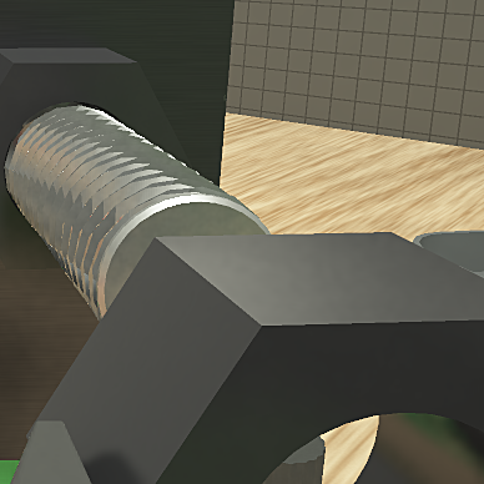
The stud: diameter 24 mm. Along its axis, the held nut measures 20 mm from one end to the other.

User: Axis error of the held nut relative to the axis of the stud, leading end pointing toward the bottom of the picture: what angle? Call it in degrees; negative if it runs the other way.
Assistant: 0
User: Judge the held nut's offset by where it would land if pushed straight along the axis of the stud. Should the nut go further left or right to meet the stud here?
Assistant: right
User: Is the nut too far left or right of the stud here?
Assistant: left
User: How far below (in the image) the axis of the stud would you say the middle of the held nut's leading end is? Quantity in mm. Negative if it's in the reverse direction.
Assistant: 3
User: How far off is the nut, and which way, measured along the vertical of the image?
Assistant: 3 mm toward the bottom
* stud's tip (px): [192, 286]
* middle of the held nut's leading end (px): [254, 426]
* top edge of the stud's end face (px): [198, 201]
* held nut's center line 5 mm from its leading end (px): [281, 454]
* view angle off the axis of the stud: 30°
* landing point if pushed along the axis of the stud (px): [155, 312]
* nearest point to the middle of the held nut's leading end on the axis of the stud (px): [302, 394]
